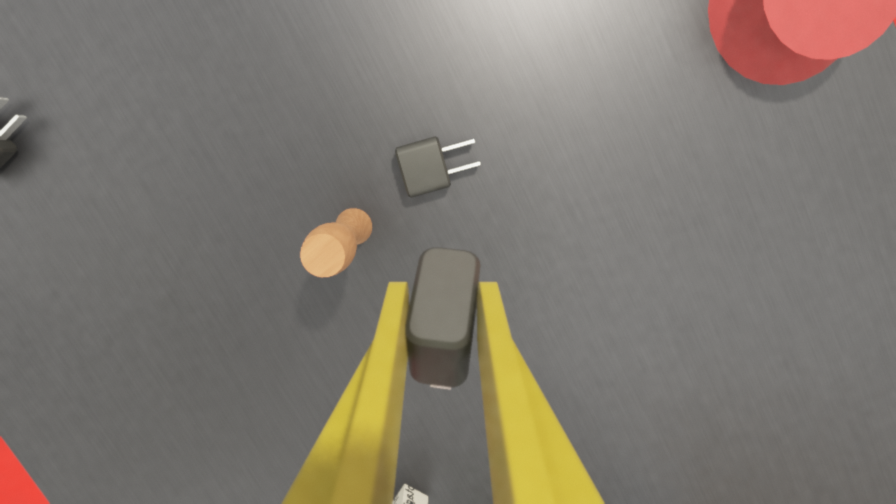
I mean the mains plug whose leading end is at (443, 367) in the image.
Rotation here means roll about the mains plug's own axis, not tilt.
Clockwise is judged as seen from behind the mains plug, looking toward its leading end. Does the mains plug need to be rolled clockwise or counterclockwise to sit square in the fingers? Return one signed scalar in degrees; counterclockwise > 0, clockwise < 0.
8
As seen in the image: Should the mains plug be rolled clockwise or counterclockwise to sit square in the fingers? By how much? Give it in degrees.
8 degrees counterclockwise
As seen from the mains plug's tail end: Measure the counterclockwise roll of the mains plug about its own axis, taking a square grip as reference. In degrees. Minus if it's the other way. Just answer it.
-8
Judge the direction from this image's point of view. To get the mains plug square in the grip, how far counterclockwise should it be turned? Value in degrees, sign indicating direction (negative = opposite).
8
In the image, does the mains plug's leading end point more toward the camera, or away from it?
Away
